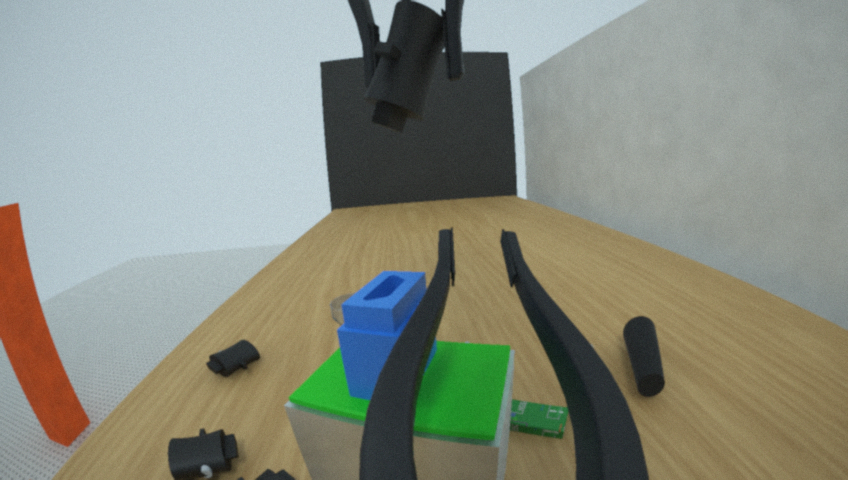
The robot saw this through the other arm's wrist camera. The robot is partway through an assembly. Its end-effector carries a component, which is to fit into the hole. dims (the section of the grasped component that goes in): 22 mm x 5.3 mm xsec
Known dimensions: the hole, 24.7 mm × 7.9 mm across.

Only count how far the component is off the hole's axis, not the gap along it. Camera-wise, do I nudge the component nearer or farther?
nearer

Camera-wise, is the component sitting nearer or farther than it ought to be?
farther

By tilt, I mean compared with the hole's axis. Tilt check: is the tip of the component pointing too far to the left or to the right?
left

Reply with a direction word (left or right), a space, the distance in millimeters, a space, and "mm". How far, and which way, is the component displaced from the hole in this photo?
right 6 mm

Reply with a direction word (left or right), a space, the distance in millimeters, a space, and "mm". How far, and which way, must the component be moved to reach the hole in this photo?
left 6 mm
